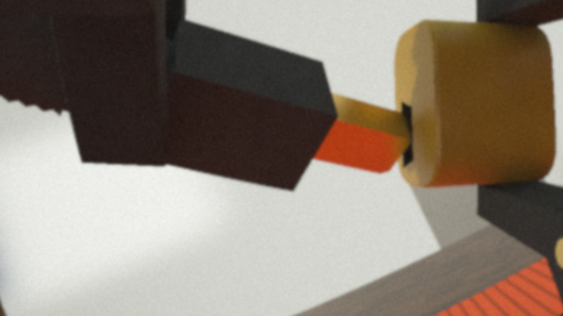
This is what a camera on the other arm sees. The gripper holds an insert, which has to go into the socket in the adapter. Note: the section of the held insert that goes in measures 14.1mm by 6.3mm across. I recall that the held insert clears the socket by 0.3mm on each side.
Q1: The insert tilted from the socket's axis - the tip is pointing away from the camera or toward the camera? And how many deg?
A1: away, 14 deg
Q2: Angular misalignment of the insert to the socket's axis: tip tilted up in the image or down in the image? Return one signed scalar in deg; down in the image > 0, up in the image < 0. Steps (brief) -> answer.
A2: Tip at (397, 148)
50 mm back along its center line: (163, 88)
If it were straight, that would be at (157, 152)
The difference has a component of 61.1 px up in the image
At about 5.29 px/mm, that's 61.1 / 5.29 = 11.6 mm
Its back end leans asin(11.6 / 50) = 13° that way, so its tip points down in the image
So: 13
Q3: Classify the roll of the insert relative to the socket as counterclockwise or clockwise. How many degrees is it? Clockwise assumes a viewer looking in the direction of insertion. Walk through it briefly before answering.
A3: Across its tip, its midline runs from (384, 166) to (410, 129)
Matched to the socket, that would run from (392, 174) to (401, 122)
So it's rolled about 43° clockwise
So: clockwise, 43 deg
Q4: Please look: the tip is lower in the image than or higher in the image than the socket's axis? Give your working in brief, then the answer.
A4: Tip at (397, 148), socket at (407, 134)
Gap along the axis ≈ 2.4 mm
Pushed straight in, it lands at (407, 148)
Its miss has a component of 13.8 px down in the image
Scale that way ≈ 4.63 px/mm
Offset = 13.8 / 4.63 = 3.0 mm
So: lower
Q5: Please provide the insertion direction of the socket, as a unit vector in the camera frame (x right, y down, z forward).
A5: [0.96, -0.01, 0.28]
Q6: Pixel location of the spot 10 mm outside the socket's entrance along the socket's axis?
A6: (362, 135)
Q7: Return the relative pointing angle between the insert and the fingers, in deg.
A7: 73 deg
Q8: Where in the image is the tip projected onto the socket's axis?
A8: (396, 134)
